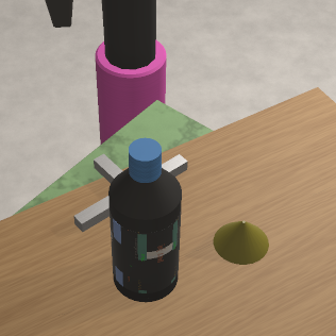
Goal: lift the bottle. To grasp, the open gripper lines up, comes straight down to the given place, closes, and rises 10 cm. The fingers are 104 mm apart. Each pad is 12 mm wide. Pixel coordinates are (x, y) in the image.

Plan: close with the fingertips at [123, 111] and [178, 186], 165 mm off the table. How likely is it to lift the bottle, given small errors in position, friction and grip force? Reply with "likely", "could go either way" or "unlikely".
could go either way
